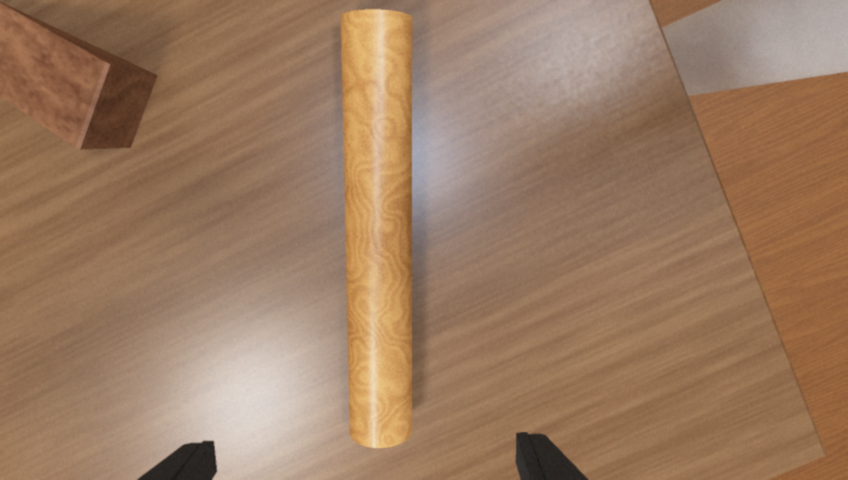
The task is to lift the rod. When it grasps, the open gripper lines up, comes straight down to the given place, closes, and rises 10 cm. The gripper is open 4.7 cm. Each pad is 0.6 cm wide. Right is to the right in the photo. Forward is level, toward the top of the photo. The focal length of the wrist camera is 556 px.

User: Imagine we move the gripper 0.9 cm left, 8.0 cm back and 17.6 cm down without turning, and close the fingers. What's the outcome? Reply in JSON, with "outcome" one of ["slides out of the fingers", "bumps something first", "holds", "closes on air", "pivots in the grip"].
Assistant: {"outcome": "holds"}

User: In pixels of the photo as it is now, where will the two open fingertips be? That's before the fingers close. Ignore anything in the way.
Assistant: (337, 403) and (432, 400)

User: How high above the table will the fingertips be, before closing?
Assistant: 1.5 cm

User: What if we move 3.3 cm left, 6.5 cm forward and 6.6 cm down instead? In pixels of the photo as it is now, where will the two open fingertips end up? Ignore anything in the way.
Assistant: (164, 71) and (350, 66)

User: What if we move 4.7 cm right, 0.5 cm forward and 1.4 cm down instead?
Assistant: (505, 384) and (766, 378)

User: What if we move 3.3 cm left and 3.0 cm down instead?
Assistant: (110, 374) and (333, 368)

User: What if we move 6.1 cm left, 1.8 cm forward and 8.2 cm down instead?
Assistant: (105, 244) and (264, 240)

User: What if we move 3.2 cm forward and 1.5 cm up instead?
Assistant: (155, 285) and (543, 275)
